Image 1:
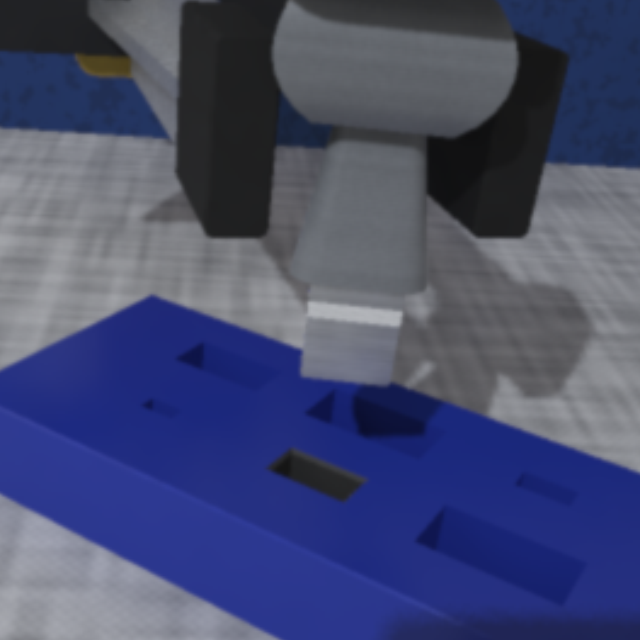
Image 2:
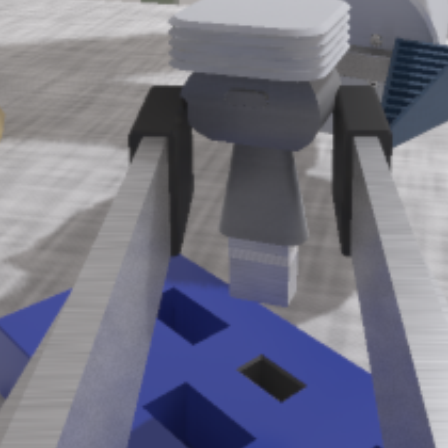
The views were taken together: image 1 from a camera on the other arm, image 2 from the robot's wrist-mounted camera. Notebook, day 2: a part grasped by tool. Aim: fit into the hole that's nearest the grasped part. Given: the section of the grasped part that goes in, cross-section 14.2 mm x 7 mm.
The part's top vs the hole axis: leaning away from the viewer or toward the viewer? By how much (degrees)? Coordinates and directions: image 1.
Away, 1°
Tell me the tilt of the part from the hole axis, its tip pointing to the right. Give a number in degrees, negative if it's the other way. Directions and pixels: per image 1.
-1
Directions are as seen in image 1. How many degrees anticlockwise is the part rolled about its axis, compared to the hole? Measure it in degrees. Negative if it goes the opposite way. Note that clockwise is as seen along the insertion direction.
+29
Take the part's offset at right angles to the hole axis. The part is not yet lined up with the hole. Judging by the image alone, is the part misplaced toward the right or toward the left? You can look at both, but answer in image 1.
Toward the right
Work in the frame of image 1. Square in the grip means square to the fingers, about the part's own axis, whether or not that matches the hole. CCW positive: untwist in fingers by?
+18°
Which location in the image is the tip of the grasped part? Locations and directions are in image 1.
x=344, y=371
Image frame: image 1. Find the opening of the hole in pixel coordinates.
x=316, y=474
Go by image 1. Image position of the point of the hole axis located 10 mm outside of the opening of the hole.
x=322, y=425
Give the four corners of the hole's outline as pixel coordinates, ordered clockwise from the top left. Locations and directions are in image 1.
x=270, y=468, x=292, y=450, x=363, y=479, x=342, y=499
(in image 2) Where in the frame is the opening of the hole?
x=271, y=377
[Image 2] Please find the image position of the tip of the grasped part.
x=263, y=294
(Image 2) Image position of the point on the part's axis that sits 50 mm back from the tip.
x=262, y=90
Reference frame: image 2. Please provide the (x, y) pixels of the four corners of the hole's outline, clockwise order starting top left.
x=239, y=369, x=261, y=356, x=303, y=385, x=281, y=400
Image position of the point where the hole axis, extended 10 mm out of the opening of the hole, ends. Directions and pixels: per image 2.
x=271, y=340
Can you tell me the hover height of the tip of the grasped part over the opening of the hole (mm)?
20.9 mm
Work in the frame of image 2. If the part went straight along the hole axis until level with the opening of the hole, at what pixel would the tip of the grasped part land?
x=262, y=373
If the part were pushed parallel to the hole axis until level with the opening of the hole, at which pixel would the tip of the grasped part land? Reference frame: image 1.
x=330, y=478
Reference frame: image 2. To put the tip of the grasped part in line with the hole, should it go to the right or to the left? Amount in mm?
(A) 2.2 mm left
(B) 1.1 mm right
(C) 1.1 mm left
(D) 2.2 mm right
D
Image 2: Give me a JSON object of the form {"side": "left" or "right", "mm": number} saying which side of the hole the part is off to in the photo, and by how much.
{"side": "left", "mm": 2.2}
